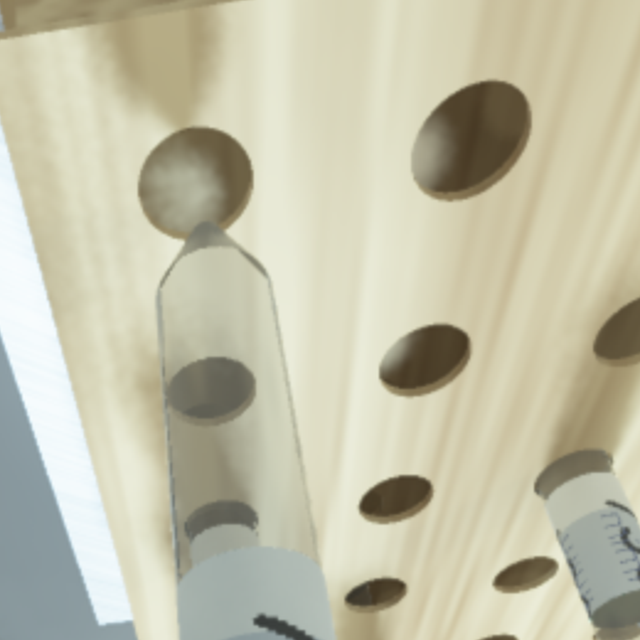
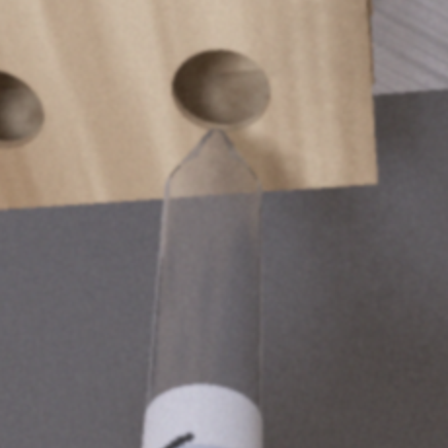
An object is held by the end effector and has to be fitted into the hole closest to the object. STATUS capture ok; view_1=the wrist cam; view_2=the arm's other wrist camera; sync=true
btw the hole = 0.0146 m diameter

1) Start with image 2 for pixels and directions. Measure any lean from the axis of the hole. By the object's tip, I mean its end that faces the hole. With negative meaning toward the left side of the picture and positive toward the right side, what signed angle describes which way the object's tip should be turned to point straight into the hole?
+2°
